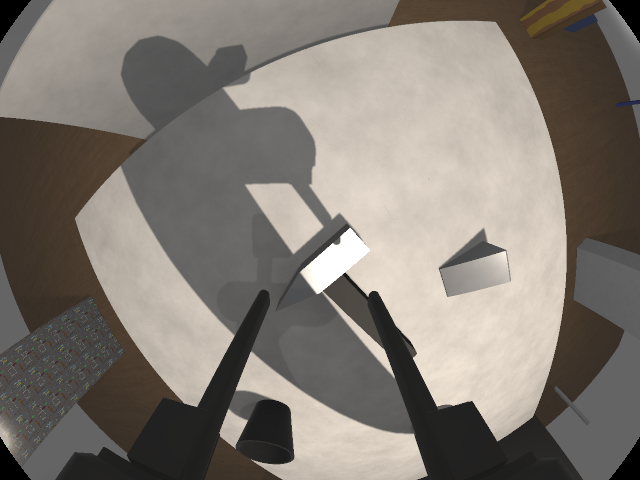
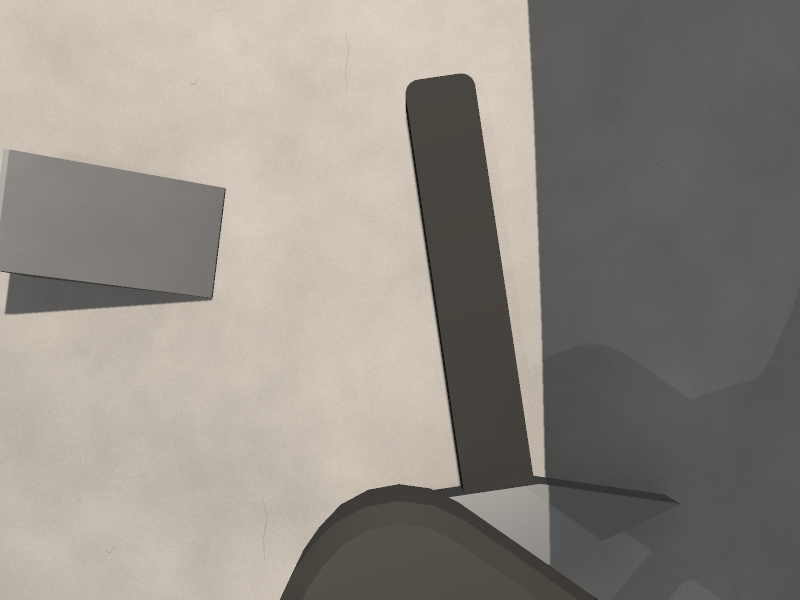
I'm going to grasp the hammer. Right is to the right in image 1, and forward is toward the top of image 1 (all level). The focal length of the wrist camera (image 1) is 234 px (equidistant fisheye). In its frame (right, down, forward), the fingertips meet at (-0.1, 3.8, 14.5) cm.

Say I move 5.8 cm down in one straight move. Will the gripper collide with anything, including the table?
No

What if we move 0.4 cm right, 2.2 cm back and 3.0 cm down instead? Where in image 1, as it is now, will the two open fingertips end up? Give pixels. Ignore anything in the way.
(284, 307) and (363, 307)

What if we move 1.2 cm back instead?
(271, 315) and (366, 316)

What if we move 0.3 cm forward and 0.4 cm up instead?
(268, 296) and (369, 297)

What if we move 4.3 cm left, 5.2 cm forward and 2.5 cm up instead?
(178, 225) and (293, 224)
